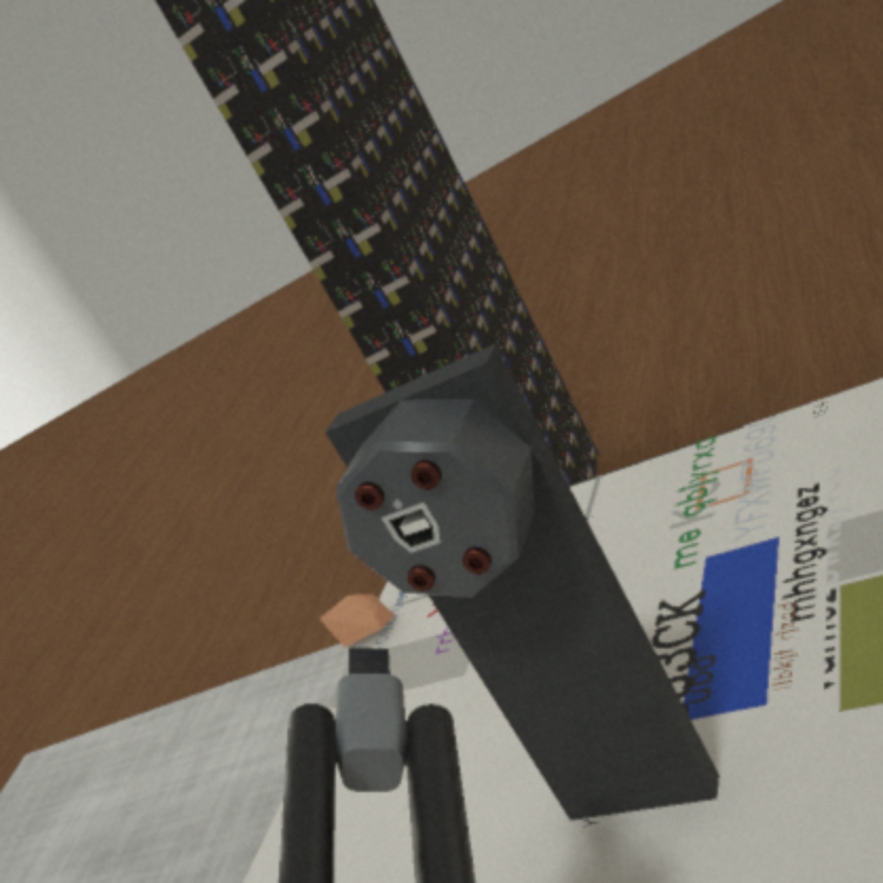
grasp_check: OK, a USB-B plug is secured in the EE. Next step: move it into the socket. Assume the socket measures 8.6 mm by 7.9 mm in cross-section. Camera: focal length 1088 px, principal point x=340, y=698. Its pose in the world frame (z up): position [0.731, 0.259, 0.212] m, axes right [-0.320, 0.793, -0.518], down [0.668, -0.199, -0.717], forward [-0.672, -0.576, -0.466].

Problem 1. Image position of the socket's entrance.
x=414, y=529
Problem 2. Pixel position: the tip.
x=368, y=662
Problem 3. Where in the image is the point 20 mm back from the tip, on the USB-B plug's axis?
x=370, y=723
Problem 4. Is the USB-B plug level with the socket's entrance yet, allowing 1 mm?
No
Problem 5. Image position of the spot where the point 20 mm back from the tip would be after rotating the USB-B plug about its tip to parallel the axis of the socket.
x=335, y=731
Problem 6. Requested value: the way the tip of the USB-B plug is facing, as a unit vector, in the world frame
[-0.94, -0.35, 0.05]
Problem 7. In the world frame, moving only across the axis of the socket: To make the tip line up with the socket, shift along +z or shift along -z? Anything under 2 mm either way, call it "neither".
+z
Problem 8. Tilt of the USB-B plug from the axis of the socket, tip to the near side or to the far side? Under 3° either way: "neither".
Far side
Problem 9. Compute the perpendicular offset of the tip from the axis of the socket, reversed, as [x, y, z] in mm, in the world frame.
[0.0, 4.8, 8.2]
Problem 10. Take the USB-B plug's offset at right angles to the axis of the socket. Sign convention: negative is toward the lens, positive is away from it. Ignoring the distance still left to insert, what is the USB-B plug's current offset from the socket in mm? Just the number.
9
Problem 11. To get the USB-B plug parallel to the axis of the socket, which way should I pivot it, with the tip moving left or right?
Right
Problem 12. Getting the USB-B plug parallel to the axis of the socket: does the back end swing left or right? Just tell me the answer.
Left
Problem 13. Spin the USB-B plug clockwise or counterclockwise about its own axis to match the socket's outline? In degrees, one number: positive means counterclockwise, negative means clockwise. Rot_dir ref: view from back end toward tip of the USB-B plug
32
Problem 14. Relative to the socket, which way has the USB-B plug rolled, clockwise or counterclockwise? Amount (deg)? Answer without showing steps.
32° clockwise
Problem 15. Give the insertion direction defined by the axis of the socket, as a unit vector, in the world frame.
[-1.00, 0.00, 0.00]
